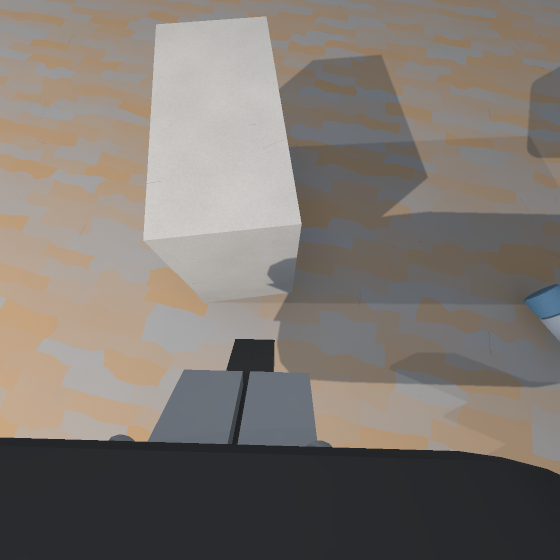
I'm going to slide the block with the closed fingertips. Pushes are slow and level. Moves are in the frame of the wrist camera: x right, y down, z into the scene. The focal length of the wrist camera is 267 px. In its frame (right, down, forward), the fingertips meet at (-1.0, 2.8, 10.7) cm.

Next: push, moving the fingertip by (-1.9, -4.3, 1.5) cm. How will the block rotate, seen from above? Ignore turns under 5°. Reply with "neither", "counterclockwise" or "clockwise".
clockwise
